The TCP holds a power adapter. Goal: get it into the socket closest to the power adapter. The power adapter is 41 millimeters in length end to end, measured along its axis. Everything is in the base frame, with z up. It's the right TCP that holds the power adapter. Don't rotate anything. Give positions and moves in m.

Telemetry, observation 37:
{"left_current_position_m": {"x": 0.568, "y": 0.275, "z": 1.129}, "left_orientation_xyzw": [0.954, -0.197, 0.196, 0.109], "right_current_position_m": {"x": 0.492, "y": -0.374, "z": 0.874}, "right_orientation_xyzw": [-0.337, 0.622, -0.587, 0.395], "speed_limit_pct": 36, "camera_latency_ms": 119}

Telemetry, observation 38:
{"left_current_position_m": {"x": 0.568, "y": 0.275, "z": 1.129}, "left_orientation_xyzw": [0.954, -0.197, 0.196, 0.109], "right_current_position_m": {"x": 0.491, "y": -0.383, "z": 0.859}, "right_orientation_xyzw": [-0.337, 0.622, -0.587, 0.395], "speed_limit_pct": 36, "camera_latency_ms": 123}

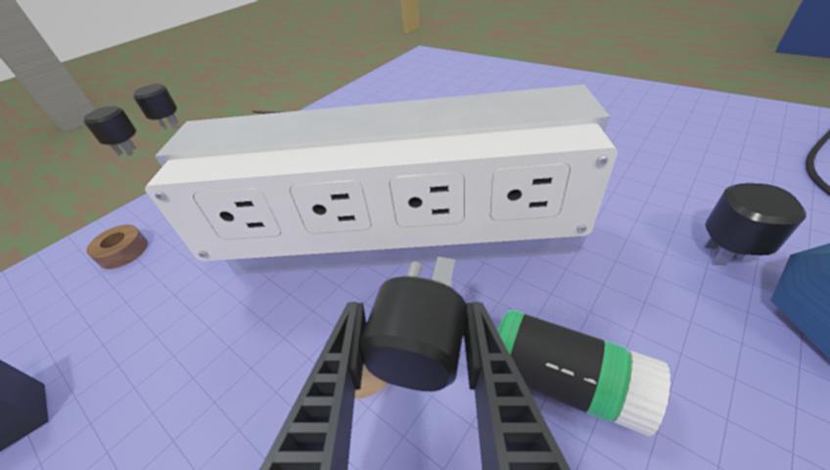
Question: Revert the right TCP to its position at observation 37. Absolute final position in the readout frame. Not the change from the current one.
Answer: {"x": 0.492, "y": -0.374, "z": 0.874}
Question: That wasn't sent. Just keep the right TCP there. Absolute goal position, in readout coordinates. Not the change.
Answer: {"x": 0.491, "y": -0.383, "z": 0.859}
